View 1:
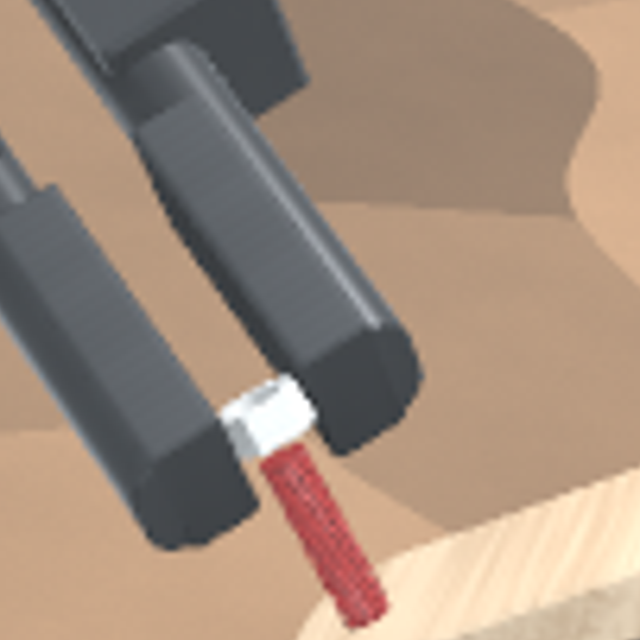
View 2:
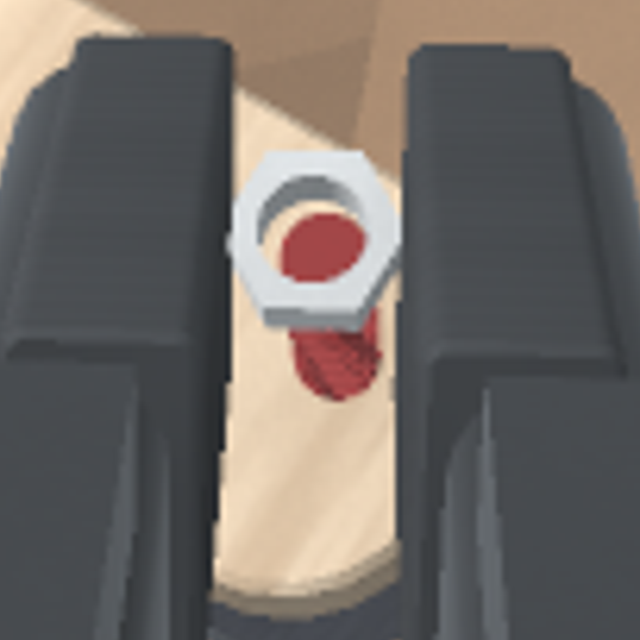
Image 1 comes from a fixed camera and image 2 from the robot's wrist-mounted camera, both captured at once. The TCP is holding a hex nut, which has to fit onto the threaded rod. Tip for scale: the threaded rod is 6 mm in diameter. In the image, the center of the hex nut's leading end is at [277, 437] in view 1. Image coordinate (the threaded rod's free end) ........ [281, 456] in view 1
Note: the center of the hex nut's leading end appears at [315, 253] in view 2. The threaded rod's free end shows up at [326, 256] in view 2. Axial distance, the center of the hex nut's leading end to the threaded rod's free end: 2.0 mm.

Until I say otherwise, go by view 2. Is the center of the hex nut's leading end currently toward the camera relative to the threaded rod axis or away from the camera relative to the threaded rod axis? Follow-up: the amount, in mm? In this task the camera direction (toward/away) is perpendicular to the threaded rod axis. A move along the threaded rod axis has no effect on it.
0.4 mm toward
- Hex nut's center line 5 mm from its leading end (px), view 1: [255, 400]
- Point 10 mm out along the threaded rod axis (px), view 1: [241, 381]
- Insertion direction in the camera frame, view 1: [0.48, 0.85, 0.20]
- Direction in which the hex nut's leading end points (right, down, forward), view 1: [0.49, 0.86, 0.14]
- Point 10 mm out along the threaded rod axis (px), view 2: [320, 199]
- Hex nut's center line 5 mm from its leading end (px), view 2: [312, 229]
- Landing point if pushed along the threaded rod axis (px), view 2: [316, 264]
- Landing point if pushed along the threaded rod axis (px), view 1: [285, 453]
